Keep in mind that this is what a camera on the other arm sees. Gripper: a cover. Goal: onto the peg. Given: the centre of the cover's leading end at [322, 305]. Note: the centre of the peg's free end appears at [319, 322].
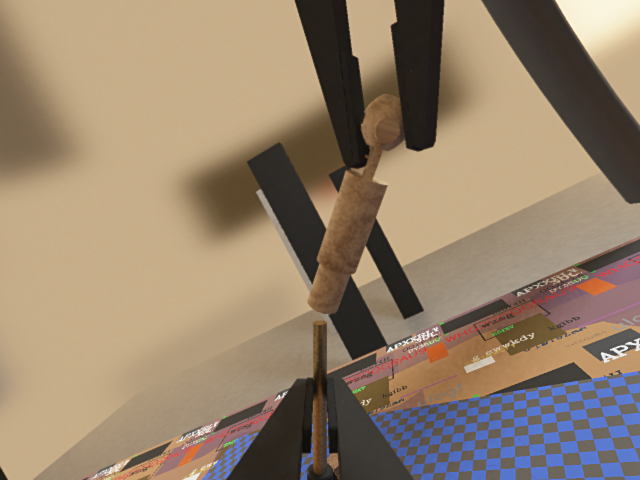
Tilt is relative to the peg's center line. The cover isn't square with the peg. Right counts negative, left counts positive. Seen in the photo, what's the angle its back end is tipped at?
-17°

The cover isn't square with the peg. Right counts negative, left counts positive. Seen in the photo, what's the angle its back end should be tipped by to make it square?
17°

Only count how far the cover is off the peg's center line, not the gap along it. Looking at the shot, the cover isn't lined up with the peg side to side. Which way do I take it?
Left

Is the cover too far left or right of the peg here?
right

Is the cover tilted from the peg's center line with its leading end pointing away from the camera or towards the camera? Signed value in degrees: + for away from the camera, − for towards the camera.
+13

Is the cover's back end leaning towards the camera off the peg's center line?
yes
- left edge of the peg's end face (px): [312, 322]
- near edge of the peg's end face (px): [319, 324]
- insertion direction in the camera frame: [0.00, 1.00, 0.09]
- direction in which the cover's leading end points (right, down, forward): [-0.30, 0.90, 0.31]
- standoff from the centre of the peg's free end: 6.0 mm
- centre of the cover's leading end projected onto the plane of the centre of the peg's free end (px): [322, 321]
